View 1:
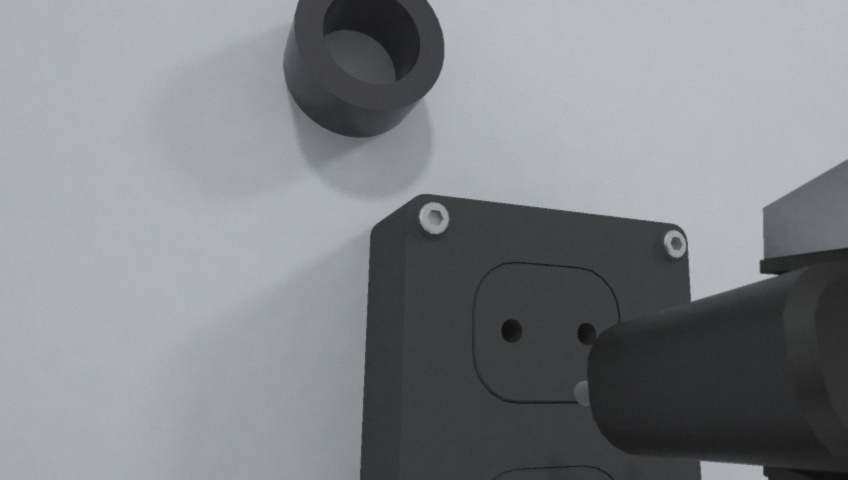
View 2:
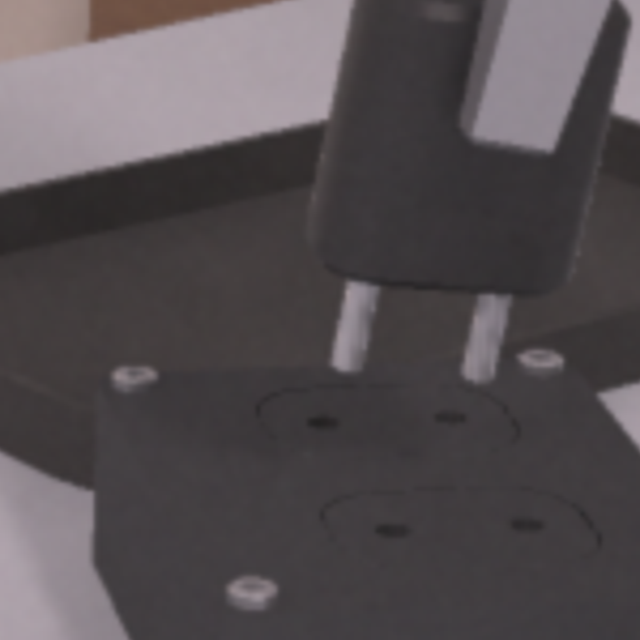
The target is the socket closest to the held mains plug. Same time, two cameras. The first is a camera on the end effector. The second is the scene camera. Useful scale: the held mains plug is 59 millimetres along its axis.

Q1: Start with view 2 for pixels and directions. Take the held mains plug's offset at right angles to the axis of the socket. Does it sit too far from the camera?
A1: Yes.

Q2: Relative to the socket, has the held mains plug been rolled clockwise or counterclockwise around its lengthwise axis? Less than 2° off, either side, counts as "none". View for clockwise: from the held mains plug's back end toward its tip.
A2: none

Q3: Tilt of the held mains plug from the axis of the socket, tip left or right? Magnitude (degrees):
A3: Left, 8°

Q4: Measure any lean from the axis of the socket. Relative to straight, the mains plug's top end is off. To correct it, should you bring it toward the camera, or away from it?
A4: away

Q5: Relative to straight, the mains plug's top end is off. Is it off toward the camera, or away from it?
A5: toward

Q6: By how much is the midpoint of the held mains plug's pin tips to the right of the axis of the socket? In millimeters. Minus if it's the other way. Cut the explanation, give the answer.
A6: -8.1
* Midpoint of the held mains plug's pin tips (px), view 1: (629, 394)
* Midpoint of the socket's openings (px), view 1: (550, 332)
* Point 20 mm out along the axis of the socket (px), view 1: (607, 330)
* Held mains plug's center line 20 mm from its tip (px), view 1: (699, 387)
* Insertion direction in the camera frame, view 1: [-0.35, 0.17, 0.92]
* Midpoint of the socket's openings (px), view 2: (460, 527)
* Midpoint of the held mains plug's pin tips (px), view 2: (411, 373)
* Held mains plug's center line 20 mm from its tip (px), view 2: (440, 244)
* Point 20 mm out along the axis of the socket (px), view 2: (468, 394)
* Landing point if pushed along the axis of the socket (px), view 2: (404, 498)
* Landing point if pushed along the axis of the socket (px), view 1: (571, 387)

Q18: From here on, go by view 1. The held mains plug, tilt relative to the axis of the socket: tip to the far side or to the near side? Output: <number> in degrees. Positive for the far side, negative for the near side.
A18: 7
